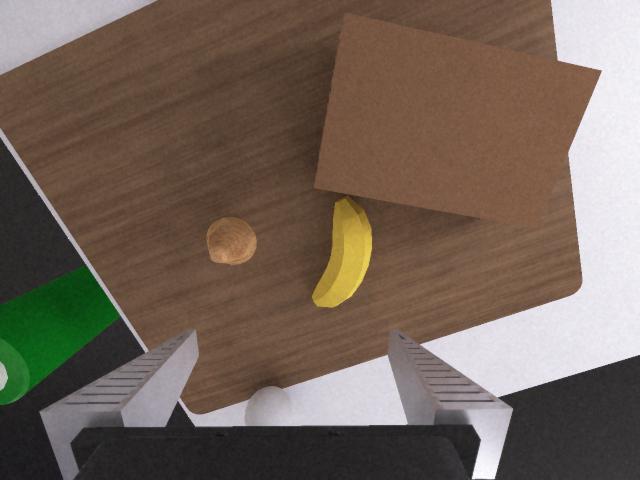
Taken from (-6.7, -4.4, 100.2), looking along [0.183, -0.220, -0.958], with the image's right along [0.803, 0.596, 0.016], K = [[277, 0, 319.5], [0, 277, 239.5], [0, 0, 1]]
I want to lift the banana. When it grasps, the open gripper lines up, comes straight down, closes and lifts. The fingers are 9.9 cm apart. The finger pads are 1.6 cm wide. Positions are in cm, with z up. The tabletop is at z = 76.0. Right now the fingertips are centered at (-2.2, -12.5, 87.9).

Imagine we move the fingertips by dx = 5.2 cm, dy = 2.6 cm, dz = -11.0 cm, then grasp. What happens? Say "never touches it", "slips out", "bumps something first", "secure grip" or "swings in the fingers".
secure grip
